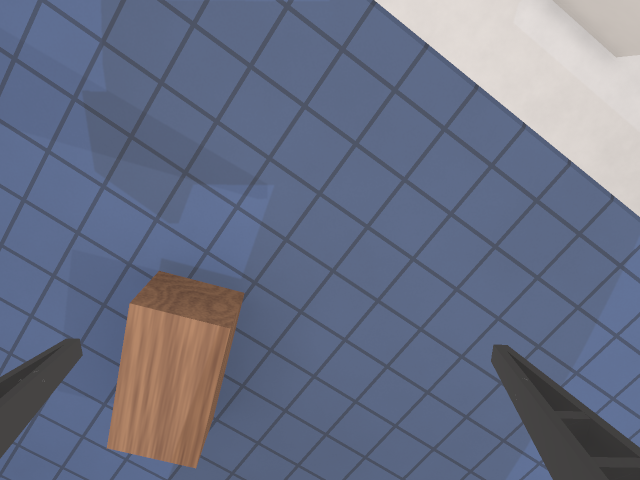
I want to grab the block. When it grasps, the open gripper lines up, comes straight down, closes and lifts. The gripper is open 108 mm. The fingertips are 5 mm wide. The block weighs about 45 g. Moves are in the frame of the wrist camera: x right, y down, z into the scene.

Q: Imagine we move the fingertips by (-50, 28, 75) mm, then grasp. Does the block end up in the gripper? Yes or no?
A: Yes
